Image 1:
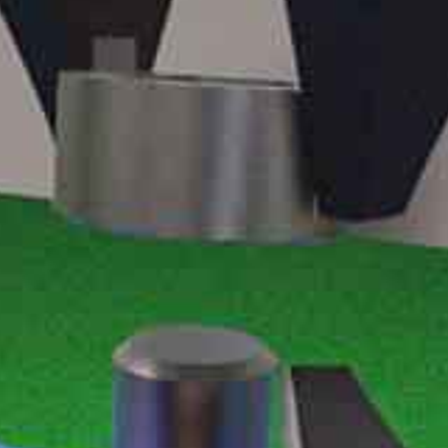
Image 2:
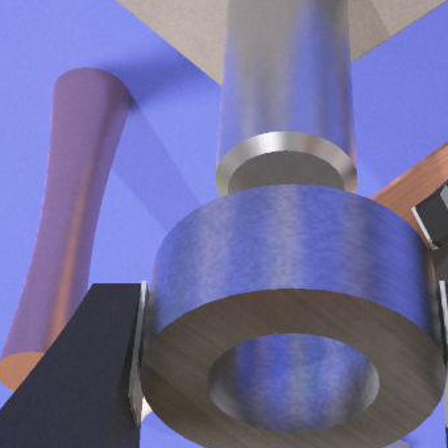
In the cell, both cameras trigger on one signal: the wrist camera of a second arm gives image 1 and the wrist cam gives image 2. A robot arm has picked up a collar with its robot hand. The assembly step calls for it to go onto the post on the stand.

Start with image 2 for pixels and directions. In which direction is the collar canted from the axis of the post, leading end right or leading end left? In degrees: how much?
0°
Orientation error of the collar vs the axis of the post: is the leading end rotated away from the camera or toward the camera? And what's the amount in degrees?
Away, 3°
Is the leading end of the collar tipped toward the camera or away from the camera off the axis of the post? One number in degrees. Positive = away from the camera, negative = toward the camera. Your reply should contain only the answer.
3
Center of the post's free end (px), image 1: (194, 343)
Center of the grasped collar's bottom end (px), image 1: (205, 216)
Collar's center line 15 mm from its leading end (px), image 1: (213, 101)
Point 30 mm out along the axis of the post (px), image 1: (203, 122)
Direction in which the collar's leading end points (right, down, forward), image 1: [-0.05, 0.97, 0.23]
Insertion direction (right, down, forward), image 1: [-0.02, 0.97, 0.26]
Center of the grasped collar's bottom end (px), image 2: (293, 282)
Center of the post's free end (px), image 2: (286, 191)
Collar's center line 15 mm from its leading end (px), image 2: (292, 368)
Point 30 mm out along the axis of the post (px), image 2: (285, 355)
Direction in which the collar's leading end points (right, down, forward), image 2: [0.00, -0.73, 0.68]
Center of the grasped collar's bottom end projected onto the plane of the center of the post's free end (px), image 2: (293, 191)
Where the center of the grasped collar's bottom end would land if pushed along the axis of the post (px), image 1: (200, 345)
